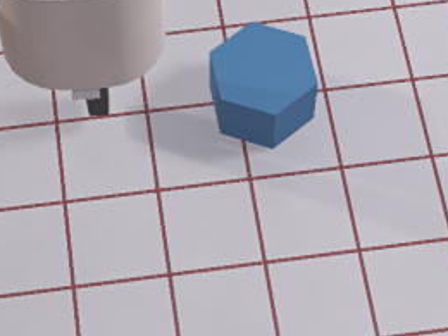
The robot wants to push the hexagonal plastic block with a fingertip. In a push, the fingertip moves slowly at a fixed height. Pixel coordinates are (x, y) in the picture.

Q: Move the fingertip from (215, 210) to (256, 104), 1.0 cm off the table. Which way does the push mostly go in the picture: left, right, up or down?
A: up

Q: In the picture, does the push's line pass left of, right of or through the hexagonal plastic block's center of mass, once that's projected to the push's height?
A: Through it

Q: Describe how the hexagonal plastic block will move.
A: It slides along with almost no turn.
